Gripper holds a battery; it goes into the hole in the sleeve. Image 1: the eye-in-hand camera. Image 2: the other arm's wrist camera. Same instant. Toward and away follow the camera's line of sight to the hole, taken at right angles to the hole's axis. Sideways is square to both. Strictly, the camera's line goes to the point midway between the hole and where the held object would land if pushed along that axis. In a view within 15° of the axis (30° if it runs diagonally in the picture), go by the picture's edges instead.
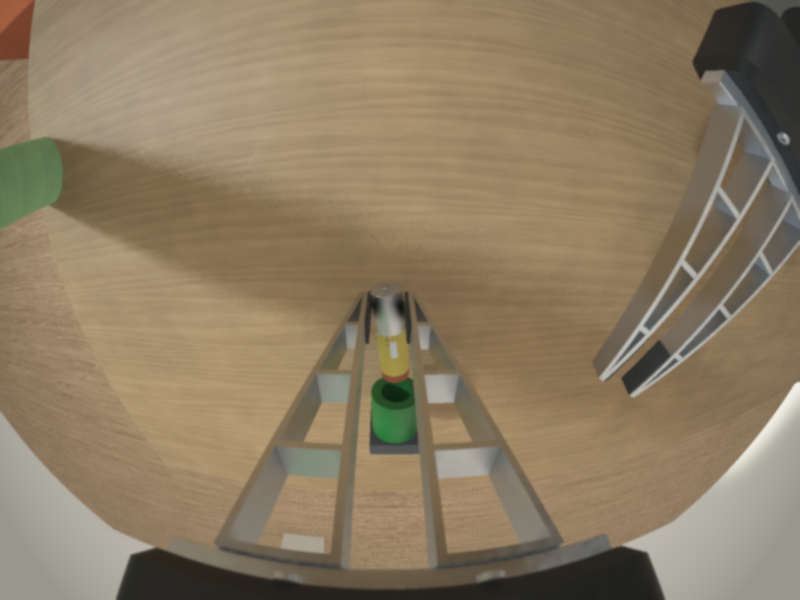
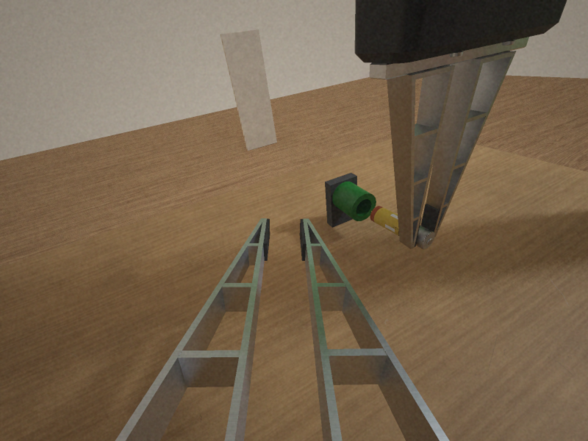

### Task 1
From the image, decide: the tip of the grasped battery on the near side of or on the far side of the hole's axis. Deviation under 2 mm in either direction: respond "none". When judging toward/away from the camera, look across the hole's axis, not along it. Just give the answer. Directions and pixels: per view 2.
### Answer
none

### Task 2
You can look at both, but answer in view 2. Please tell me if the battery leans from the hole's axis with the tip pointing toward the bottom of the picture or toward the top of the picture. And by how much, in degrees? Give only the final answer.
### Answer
Down, 5°

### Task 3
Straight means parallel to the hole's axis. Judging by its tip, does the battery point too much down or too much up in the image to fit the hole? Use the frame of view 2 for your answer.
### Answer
down

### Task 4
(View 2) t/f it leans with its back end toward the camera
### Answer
false
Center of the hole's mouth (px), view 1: [396, 391]
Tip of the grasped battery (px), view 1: [395, 373]
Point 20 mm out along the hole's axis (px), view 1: [396, 364]
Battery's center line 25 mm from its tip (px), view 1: [391, 334]
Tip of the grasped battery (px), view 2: [375, 213]
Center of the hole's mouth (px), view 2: [363, 207]
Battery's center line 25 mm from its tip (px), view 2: [400, 226]
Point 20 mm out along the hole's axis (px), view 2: [379, 217]
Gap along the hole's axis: 15.3 mm
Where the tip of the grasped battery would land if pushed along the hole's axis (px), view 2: [364, 205]
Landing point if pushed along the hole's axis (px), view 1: [395, 393]
